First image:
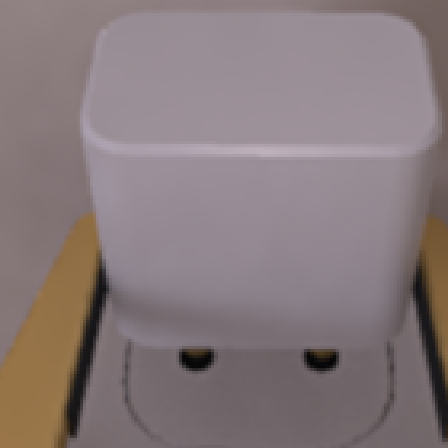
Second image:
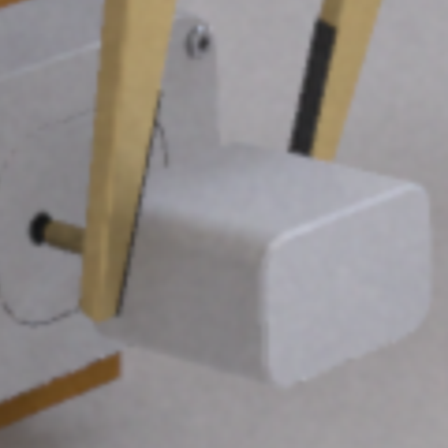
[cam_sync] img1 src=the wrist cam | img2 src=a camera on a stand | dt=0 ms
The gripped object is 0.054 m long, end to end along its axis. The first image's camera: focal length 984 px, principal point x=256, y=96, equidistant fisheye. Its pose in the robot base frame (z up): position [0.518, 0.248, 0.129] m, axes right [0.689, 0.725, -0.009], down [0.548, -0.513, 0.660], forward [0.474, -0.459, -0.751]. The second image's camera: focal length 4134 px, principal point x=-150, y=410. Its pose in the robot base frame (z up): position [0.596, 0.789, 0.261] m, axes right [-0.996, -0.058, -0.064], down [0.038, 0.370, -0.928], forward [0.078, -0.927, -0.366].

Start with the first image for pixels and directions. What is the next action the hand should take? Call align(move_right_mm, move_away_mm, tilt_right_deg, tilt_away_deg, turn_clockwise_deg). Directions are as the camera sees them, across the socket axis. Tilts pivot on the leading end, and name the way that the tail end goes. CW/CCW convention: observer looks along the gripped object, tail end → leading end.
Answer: align(-0.1, -0.2, 0, 0, 0)
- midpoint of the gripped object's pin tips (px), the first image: x=259, y=346
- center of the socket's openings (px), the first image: x=259, y=357
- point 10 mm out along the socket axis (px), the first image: x=258, y=319
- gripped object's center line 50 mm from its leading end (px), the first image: x=261, y=97
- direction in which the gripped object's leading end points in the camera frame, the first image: [0.00, 0.75, 0.66]
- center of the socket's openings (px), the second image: x=81, y=212
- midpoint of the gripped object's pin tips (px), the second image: x=93, y=217
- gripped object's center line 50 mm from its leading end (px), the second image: x=332, y=281
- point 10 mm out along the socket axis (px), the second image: x=127, y=224
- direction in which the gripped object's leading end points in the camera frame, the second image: [-0.68, -0.23, 0.70]
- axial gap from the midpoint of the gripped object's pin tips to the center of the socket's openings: 0.3 cm
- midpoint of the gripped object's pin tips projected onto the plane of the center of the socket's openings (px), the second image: x=81, y=214
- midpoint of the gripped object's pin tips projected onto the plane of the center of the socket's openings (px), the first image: x=259, y=356
